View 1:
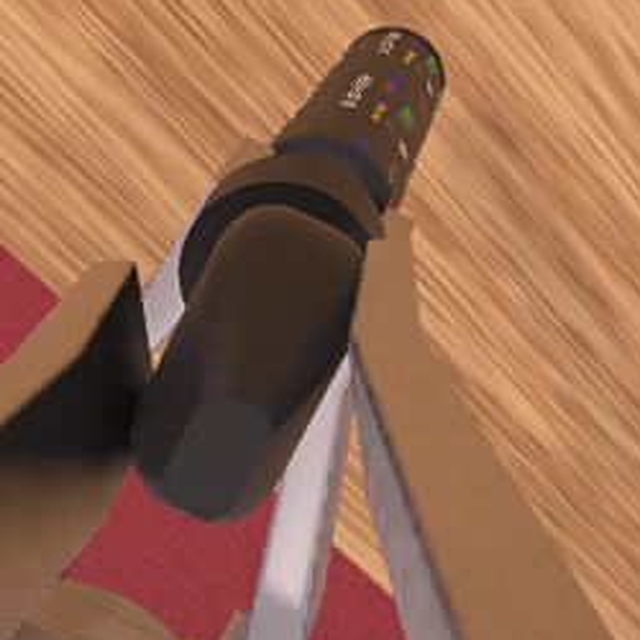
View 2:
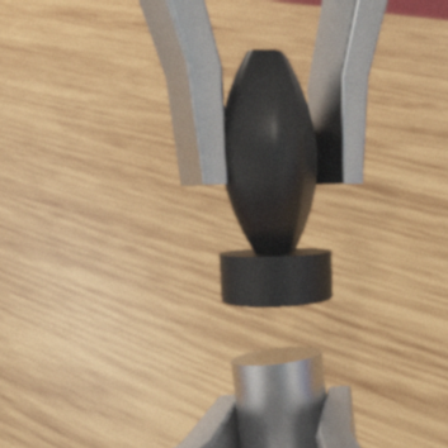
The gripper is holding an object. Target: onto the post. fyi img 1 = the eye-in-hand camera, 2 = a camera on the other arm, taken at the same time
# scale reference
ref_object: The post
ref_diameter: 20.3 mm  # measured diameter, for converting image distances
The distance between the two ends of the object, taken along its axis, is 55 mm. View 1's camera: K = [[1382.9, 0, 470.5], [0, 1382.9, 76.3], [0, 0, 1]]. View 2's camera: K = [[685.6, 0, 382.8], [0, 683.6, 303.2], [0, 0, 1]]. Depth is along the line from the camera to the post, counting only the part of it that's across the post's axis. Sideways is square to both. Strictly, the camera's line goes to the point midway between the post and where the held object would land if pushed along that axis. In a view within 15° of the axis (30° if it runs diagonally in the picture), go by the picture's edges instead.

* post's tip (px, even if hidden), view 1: (282, 267)
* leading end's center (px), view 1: (291, 244)
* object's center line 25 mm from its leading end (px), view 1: (262, 325)
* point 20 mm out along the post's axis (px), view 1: (252, 318)
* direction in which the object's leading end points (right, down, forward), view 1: [0.01, -0.26, 0.97]
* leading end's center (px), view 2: (277, 298)
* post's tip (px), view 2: (276, 355)
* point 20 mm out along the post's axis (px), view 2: (267, 267)
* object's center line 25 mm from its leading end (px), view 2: (273, 190)
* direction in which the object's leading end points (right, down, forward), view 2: [0.01, 0.99, 0.16]
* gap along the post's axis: 12 mm
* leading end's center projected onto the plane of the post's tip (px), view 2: (283, 348)
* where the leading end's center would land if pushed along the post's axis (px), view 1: (306, 218)
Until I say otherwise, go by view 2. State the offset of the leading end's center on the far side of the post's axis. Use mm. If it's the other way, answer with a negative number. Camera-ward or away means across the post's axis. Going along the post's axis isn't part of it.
8
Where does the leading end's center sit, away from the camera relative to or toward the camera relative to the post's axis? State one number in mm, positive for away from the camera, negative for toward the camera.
8
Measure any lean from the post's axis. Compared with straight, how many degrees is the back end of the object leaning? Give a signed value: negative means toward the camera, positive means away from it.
-2.8°
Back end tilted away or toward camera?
toward
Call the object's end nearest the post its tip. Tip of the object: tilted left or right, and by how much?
Left by 3.8°
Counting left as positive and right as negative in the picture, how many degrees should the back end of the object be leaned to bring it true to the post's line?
3.8°
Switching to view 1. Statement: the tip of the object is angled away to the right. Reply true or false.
false
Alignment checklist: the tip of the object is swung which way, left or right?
left
